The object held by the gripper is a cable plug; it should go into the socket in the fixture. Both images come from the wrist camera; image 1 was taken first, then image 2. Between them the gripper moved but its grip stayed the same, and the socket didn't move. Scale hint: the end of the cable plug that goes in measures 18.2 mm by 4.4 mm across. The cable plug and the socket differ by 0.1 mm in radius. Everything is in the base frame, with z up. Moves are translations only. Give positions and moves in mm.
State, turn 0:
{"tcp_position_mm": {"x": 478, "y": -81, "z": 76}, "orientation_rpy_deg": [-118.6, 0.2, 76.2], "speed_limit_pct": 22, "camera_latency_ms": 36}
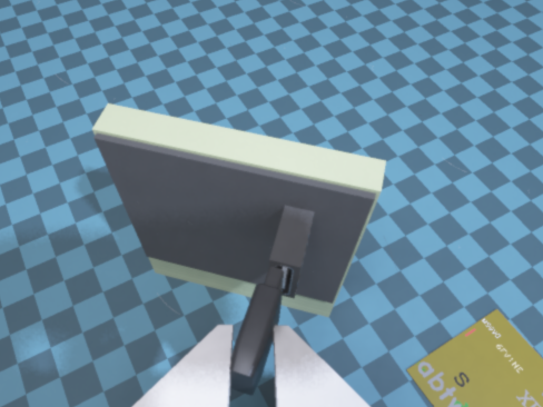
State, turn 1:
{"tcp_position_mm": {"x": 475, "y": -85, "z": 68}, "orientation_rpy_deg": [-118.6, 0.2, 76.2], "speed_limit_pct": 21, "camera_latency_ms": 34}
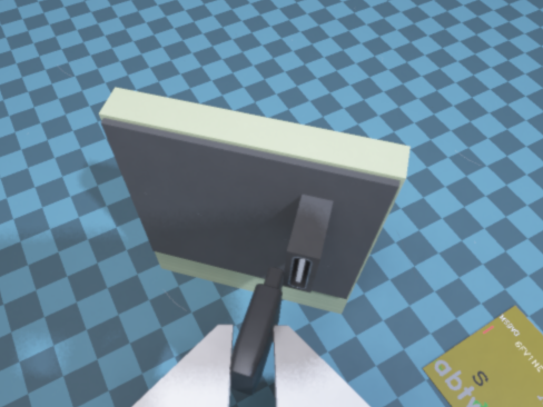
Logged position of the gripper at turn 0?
{"x": 478, "y": -81, "z": 76}
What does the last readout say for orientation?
[-118.6, 0.2, 76.2]
